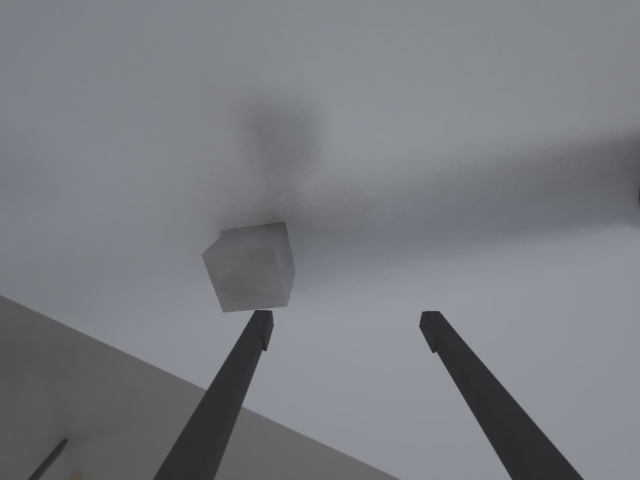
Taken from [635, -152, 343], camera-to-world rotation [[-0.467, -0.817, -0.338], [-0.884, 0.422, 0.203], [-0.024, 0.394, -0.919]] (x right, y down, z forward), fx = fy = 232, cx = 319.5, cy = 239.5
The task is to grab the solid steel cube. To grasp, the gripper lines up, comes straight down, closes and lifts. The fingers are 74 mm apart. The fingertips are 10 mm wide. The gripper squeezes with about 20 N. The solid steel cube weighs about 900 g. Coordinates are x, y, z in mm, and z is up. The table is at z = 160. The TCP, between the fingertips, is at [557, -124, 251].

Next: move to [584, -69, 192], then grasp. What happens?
It's held firmly, and lifts cleanly.

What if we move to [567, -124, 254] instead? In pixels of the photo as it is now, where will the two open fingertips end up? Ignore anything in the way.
[260, 307] and [415, 308]

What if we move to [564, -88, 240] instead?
[219, 318] and [348, 319]

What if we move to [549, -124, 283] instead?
[266, 389] and [458, 392]

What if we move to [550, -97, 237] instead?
[246, 325] and [370, 326]

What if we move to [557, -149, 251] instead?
[317, 299] and [471, 300]

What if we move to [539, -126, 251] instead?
[295, 339] and [436, 341]

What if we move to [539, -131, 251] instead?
[303, 336] and [445, 338]

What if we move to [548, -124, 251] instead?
[282, 329] and [425, 330]
